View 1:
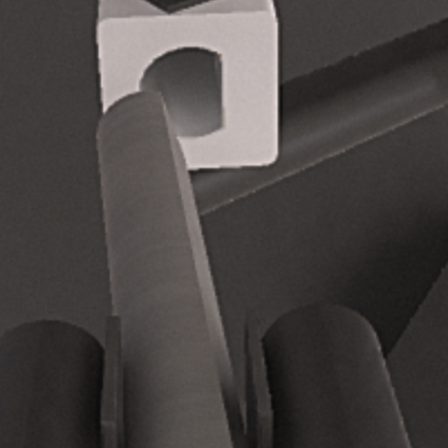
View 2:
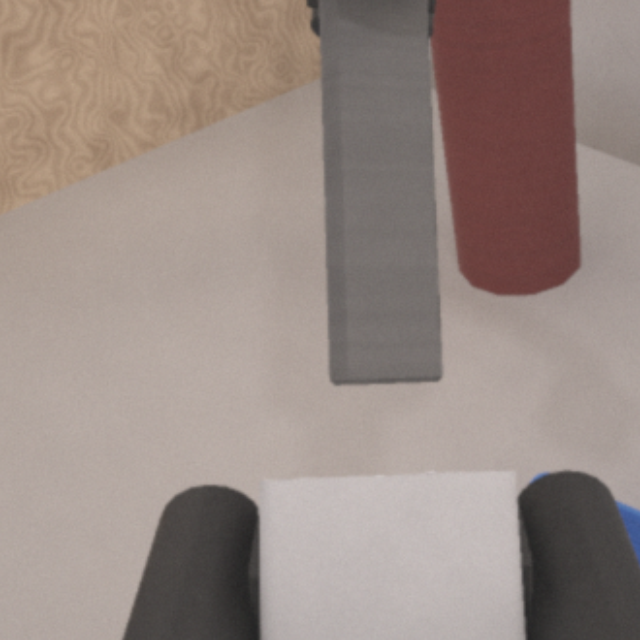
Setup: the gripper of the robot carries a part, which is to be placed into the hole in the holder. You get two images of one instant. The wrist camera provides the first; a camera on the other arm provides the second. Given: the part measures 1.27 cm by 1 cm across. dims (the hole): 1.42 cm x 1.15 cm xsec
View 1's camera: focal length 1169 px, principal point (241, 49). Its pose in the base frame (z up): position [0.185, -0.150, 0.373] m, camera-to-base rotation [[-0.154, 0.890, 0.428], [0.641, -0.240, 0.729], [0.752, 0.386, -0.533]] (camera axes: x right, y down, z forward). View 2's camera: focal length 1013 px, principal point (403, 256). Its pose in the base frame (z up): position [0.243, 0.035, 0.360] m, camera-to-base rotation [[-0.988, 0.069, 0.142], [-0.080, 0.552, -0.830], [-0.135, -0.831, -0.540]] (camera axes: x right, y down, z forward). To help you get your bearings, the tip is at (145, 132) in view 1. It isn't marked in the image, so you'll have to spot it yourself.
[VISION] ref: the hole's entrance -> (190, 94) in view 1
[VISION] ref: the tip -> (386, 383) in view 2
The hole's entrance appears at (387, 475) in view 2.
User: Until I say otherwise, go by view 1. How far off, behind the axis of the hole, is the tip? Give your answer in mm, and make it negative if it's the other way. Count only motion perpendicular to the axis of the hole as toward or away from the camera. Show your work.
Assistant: View 1: tip at (145, 132), hole at (190, 94)
View 2: tip at (386, 383), hole at (387, 475)
Let g be the gap along the axis, d the offset away from view 1's camera, and s the offset to the right in view 1
s ≈ -6.1 mm
In view 1 it looks 4.4 mm out along the axis: 0.48 g + 0.88 d + 0.03 s = 4.4
In view 2 it looks 10.0 mm out along the axis: 1.0 g = 10.0
Solving: g = 10.0 mm, d = -0.2 mm
Answer: -0.2

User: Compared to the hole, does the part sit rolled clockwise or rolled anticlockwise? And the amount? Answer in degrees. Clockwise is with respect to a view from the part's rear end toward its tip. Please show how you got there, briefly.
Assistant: Across its tip, its midline runs from (113, 143) to (178, 121)
Matched to the hole, that would run from (111, 135) to (179, 128)
So it's rolled about 16° anticlockwise
Answer: Anticlockwise, 16°

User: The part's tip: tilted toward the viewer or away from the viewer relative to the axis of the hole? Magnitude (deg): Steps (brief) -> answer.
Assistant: If it were straight, the part would be seen about 30° from end-on
It's seen about 30° from end-on
Its rear end leans 30 - 30 = 0°
Answer: 0°

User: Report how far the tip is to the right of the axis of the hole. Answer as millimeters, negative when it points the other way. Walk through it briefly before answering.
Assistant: Tip at (145, 132), hole at (190, 94)
Gap along the axis ≈ 10.0 mm
Pushed straight in, it lands at (145, 95)
Its miss has a component of 44.5 px to the left
Scale that way ≈ 7.31 px/mm
Offset = 44.5 / 7.31 = 6.1 mm
Answer: -6.1

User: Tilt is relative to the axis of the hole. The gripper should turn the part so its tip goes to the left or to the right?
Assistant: So the tip goes to the right.

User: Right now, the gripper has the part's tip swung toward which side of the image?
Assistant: Left
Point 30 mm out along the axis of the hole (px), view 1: (199, 219)
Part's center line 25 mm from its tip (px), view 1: (165, 245)
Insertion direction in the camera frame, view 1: [-0.08, -0.44, 0.89]
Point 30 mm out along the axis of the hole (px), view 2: (378, 195)
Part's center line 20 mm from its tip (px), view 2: (380, 207)
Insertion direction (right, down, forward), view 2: [0.04, 0.98, -0.21]
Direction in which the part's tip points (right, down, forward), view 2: [0.04, 0.99, -0.13]
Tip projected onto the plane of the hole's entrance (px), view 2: (389, 475)
